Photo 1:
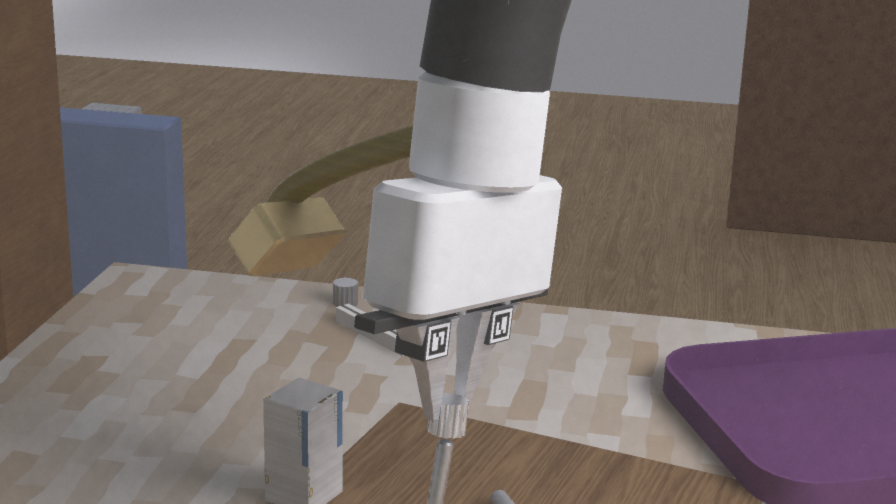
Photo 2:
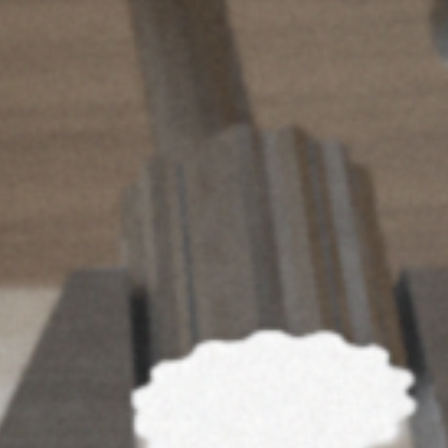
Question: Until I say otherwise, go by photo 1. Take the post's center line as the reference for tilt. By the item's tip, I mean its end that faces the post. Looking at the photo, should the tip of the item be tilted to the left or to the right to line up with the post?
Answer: To the left.

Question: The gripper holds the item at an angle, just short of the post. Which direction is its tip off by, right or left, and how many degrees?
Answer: Right, 3 degrees

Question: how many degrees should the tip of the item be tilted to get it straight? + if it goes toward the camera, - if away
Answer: +4°

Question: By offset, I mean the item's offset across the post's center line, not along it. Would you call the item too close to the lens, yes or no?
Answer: No

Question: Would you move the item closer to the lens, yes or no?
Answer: Yes
